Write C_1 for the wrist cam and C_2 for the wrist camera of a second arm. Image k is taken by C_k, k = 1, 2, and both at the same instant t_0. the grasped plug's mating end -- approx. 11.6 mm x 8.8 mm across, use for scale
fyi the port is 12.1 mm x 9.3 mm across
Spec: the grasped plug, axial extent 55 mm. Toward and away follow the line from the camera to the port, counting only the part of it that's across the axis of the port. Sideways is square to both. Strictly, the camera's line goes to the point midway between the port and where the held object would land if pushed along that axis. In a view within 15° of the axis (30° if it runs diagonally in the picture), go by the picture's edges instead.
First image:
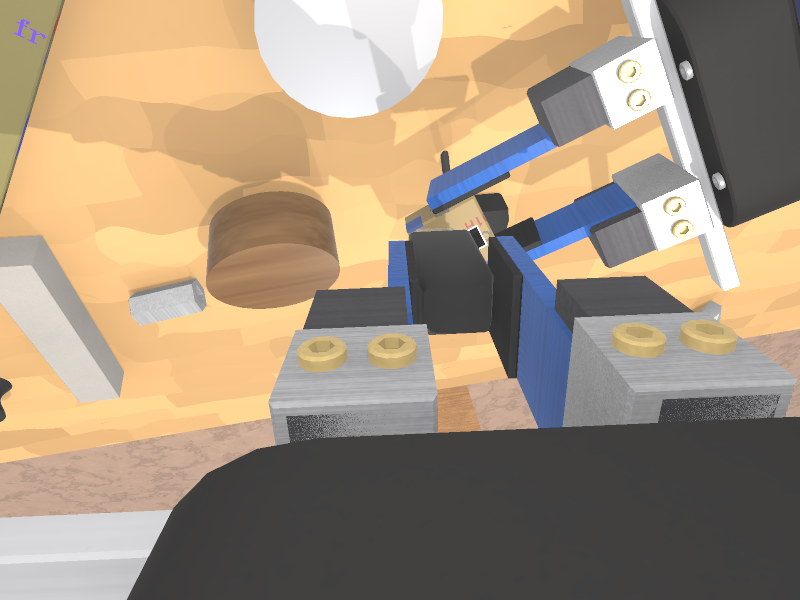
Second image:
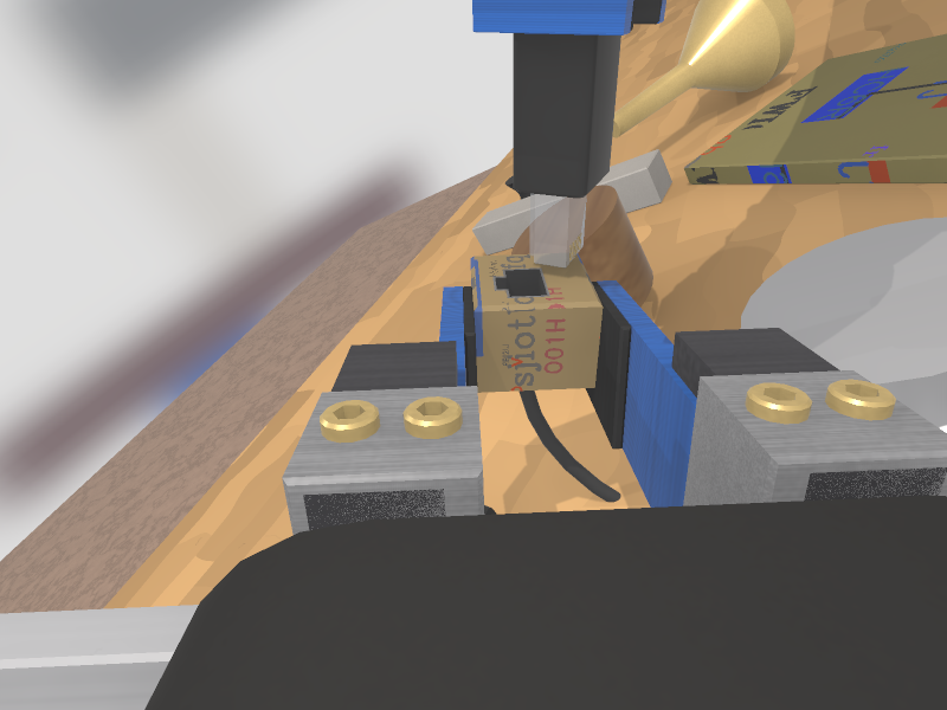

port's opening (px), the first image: [464, 244]
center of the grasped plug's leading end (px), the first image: [434, 237]
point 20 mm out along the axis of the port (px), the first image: [474, 265]
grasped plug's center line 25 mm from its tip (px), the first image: [443, 264]
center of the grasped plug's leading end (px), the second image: [559, 255]
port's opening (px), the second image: [525, 282]
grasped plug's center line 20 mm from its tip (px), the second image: [563, 155]
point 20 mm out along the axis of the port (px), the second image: [527, 179]
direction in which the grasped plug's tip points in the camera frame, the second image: [0.04, 0.84, 0.54]
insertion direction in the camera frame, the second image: [0.03, 0.85, 0.53]
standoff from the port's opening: 2.2 mm
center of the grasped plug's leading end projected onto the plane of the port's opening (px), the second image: [558, 265]
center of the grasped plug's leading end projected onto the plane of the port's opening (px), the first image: [434, 235]
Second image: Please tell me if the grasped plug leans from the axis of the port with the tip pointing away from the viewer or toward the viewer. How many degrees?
0 degrees
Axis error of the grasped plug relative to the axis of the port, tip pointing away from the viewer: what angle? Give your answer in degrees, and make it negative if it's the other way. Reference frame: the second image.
0
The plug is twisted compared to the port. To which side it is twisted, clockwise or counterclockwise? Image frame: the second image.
Clockwise
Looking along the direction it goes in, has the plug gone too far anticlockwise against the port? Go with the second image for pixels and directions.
No
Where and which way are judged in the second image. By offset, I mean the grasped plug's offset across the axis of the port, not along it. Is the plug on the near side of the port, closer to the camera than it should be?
No
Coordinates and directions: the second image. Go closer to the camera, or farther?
Closer.
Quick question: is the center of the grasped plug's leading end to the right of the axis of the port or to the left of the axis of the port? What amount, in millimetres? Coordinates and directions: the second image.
6.5 mm right
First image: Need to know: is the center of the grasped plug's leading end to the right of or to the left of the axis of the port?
left
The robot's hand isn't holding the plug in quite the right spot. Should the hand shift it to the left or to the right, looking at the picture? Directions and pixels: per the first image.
It should shift it to the right.
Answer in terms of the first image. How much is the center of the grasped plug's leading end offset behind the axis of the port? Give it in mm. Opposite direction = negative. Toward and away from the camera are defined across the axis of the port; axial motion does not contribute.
-6.6
